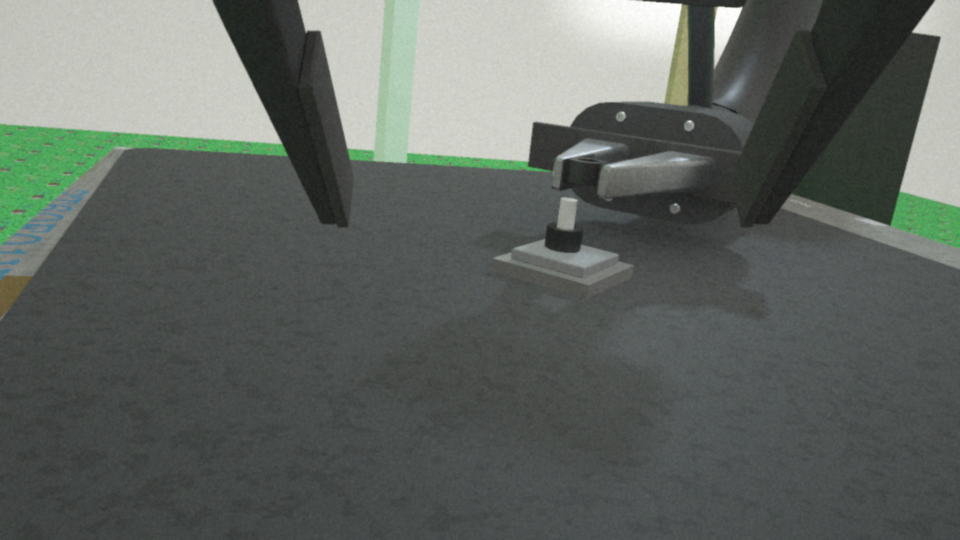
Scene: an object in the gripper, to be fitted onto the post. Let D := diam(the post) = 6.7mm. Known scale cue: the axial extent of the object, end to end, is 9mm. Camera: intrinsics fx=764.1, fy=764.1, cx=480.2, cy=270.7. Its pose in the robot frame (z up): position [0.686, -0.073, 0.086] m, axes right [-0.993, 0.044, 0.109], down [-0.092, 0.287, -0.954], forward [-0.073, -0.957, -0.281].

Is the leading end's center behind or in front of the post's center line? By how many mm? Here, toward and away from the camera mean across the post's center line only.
Unclear from this view: somewhere between 5 mm in front and 5 mm behind. A closer look or another angle would help.

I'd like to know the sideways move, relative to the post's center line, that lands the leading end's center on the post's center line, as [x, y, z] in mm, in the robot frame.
[4.9, -1.5, 0.0]

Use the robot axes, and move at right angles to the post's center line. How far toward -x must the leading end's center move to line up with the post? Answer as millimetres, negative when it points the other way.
-5

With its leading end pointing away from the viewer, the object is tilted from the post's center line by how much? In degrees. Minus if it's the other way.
-0.2

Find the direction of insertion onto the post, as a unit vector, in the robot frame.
[0.00, 0.00, -1.00]

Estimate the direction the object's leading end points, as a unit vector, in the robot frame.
[-0.01, 0.01, -1.00]

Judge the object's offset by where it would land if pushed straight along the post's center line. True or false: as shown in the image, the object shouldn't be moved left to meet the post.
False
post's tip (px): [569, 199]
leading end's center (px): [584, 182]
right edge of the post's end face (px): [577, 200]
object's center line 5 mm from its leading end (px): [586, 170]
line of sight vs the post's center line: 79.8 deg
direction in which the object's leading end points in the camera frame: [-0.10, 0.96, 0.28]
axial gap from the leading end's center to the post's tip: 8 mm
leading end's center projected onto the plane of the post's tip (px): [581, 201]
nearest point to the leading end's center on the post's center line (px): [571, 180]
